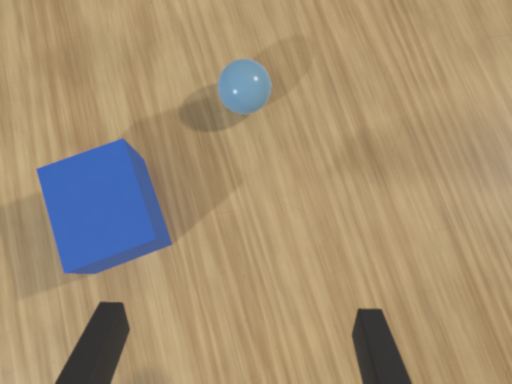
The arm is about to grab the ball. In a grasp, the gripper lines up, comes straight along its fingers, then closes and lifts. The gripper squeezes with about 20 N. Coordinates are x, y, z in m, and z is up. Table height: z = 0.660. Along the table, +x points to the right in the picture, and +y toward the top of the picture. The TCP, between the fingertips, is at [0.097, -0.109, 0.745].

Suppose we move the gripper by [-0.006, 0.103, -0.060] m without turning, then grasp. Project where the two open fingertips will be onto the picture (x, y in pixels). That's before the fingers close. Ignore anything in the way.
[164, 122] and [307, 125]

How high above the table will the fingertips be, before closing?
0.025 m

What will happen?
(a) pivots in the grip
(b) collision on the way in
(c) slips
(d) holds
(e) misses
e

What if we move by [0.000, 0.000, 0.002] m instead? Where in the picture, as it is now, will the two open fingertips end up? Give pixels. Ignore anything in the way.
[124, 317] and [356, 323]

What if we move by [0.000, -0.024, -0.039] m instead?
[152, 361] and [335, 366]
